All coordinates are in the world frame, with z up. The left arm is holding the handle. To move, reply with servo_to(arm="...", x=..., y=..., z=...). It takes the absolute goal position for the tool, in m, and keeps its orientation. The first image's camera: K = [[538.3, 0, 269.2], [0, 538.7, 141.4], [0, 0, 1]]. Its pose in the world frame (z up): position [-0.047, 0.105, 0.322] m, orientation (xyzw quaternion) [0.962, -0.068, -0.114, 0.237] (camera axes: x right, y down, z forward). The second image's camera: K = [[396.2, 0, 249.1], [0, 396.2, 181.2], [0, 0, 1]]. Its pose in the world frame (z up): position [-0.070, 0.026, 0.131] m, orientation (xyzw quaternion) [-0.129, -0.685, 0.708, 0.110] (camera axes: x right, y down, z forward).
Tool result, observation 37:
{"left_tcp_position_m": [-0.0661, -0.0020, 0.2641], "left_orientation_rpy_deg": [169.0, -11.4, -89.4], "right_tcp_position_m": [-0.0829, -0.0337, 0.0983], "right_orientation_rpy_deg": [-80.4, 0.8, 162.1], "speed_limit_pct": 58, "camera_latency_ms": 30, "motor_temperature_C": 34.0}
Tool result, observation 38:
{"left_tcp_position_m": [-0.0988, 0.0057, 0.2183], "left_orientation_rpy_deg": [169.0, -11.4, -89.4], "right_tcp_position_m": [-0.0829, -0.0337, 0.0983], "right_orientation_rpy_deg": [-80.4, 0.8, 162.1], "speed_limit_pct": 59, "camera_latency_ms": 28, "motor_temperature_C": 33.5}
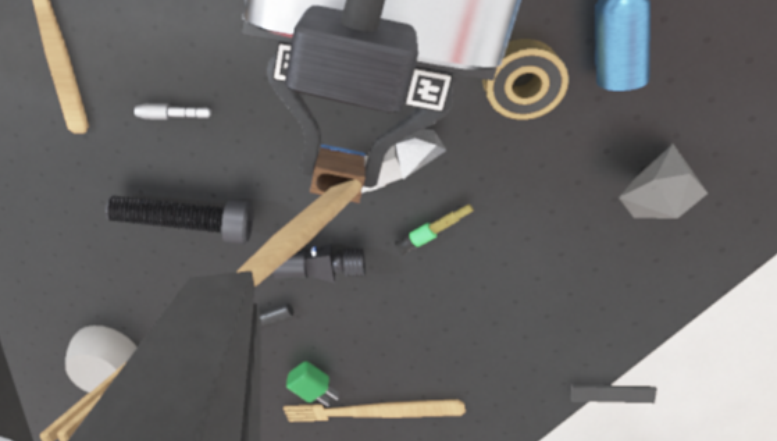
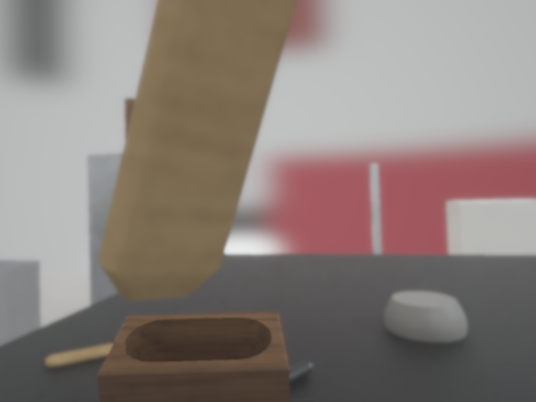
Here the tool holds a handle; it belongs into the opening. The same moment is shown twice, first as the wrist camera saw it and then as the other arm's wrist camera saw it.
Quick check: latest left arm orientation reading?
[169.0, -11.4, -89.4]
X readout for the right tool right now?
-0.0829 m
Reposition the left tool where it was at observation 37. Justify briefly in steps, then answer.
Now at [-0.0988, 0.0057, 0.2183]
Move by [0.0327, -0.0077, 0.0458]
x: -0.0988 + 0.0327 = -0.0661
y: 0.0057 - 0.0077 = -0.0020
z: 0.2183 + 0.0458 = 0.2641
So: servo_to(arm="left", x=-0.0661, y=-0.0020, z=0.2641)
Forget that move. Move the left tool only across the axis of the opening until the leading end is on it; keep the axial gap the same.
servo_to(arm="left", x=-0.1041, y=0.0042, z=0.2190)
